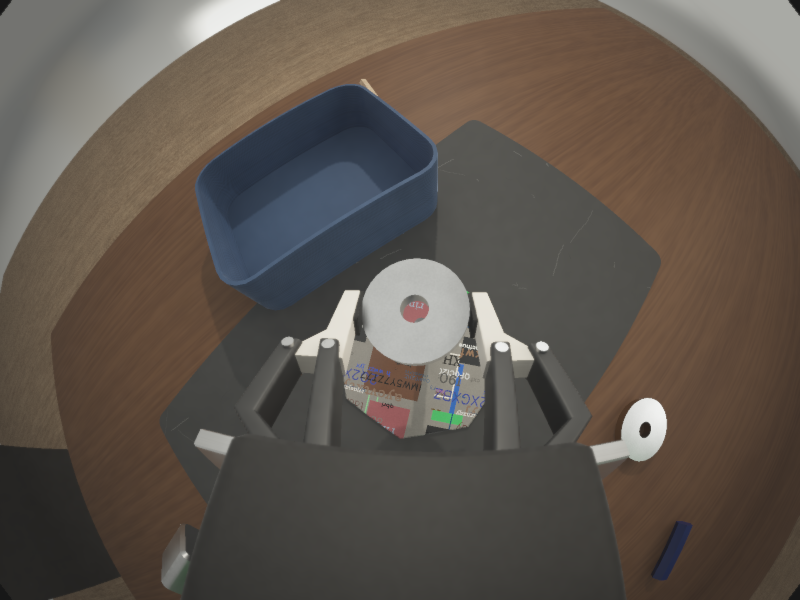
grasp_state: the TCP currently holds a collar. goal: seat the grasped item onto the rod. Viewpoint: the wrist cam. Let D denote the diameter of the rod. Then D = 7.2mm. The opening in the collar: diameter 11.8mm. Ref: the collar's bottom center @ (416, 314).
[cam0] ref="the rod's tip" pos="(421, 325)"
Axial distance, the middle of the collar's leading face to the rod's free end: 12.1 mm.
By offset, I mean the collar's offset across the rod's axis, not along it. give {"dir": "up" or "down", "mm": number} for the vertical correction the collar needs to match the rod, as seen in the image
{"dir": "down", "mm": 2}
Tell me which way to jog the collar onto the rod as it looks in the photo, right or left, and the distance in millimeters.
Right, 2 millimeters
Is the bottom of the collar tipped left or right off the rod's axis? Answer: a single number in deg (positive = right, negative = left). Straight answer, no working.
4
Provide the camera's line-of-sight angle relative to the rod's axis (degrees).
13
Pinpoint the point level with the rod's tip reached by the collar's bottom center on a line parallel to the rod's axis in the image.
(417, 321)
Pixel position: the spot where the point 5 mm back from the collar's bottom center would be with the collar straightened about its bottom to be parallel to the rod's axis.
(416, 310)
